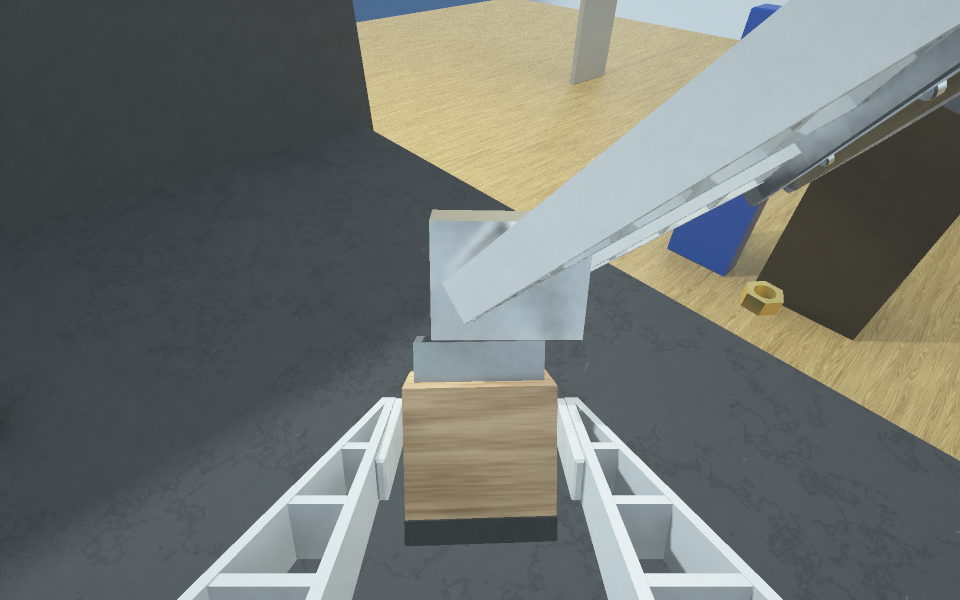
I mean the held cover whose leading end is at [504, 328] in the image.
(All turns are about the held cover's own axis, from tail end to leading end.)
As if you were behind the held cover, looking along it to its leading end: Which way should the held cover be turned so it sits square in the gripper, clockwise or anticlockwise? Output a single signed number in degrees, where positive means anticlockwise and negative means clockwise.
-20.4
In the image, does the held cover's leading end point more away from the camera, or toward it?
away
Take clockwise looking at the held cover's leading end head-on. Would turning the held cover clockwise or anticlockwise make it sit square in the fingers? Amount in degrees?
anticlockwise, 20.4°
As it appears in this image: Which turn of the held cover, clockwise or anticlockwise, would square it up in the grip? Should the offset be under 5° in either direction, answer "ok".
clockwise
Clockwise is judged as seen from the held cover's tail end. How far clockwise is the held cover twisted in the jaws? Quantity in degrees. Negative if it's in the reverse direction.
-20.4
